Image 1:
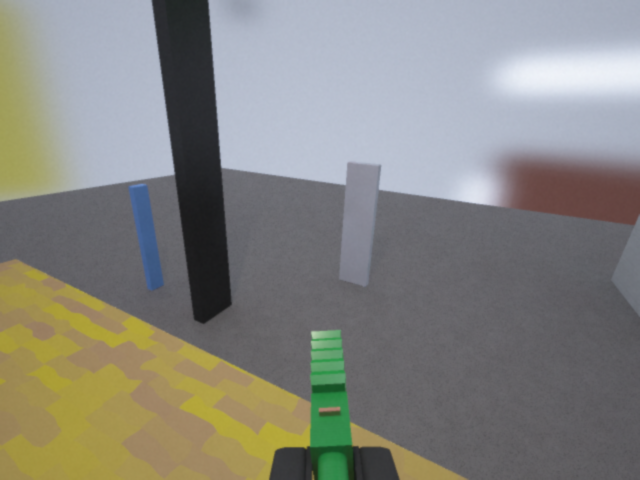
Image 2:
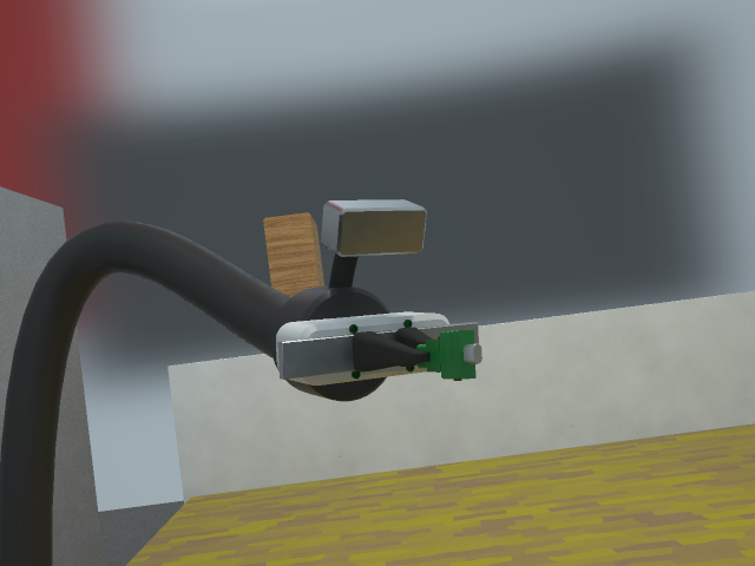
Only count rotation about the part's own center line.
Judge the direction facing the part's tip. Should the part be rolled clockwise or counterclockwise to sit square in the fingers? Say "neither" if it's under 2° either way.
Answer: counterclockwise
